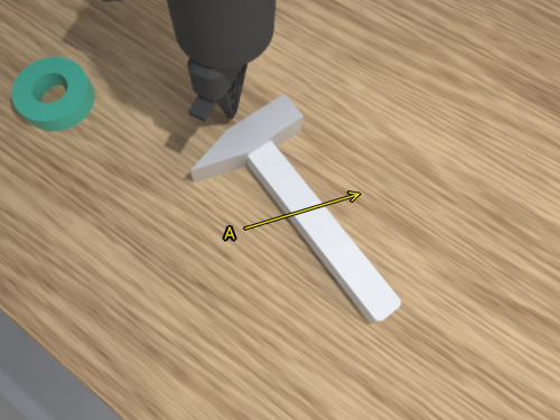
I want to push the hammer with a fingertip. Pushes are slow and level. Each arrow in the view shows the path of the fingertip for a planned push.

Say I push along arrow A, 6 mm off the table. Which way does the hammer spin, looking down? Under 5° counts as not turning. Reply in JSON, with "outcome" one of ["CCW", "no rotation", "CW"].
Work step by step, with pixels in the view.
The push goes from (244, 228) to (358, 194).
In the view, it goes mostly right.
The center of mass is at (259, 145).
The push's line passes below the center of mass.
Pushing right, below the center of mass, turns it counterclockwise.
Answer: {"outcome": "CCW"}
